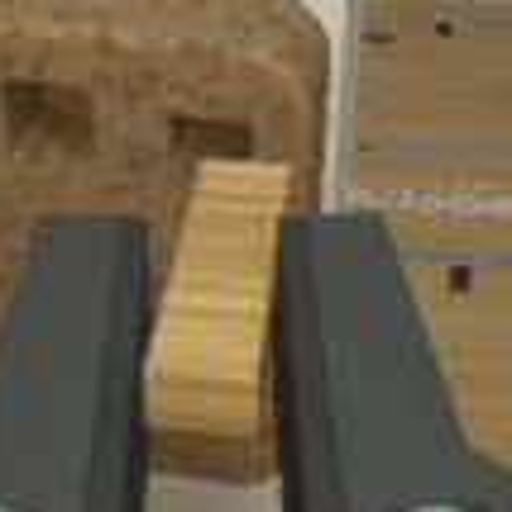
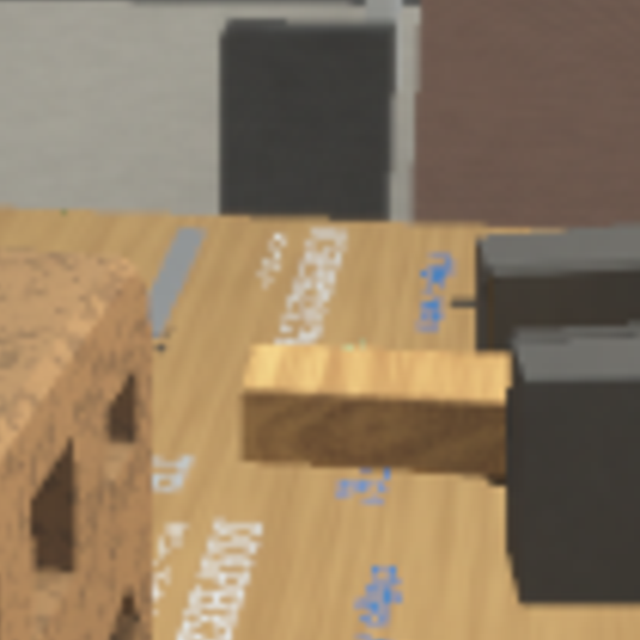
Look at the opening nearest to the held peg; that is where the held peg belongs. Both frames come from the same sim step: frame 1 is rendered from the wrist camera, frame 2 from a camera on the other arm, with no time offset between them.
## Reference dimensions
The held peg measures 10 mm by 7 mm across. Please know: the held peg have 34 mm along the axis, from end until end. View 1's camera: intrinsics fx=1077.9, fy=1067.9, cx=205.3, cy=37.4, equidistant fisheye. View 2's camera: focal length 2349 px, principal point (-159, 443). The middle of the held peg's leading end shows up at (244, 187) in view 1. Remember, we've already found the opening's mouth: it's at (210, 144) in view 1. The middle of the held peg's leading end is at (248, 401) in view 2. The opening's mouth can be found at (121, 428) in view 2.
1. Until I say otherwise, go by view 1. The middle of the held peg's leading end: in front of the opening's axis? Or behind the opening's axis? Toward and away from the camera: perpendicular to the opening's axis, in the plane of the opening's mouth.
in front

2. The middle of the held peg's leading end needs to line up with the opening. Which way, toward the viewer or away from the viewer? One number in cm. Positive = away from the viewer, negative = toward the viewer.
0.26

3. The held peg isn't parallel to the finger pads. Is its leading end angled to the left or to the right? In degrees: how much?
8 deg right

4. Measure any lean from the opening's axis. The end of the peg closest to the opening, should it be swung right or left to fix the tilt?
It should be swung right.

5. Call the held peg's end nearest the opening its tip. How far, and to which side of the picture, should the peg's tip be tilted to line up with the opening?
5° to the right

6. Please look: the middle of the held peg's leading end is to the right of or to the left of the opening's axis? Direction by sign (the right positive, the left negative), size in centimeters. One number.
0.55

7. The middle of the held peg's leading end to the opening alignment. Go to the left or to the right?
left
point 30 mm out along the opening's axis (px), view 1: (141, 300)
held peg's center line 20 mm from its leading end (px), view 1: (221, 302)
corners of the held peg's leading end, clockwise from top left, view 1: (199, 158), (290, 164), (288, 216), (200, 210)
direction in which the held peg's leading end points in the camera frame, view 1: [0.14, -0.43, 0.89]
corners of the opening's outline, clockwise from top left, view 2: (135, 365), (136, 443), (106, 494), (105, 412)
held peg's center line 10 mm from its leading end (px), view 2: (370, 408)
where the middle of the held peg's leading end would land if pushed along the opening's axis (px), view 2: (138, 392)
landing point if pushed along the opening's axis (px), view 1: (260, 145)

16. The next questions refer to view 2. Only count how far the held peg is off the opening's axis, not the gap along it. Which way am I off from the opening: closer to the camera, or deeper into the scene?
Deeper into the scene.

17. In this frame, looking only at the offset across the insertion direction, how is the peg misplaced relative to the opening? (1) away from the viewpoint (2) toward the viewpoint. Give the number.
1
